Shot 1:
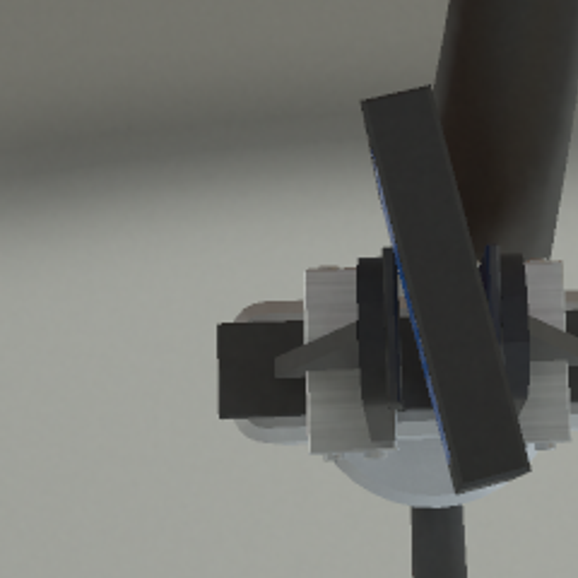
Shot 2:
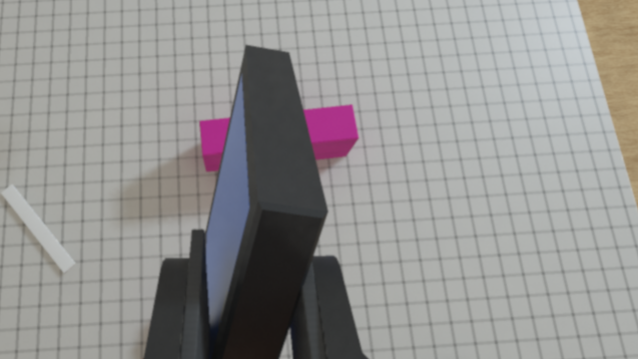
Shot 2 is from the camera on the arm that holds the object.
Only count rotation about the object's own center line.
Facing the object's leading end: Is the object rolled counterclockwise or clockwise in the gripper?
counterclockwise
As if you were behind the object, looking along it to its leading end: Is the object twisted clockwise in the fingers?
yes
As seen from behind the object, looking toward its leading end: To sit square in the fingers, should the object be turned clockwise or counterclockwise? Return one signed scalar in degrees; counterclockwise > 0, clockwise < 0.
12
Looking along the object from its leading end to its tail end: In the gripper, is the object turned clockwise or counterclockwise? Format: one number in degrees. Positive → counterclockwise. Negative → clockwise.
12
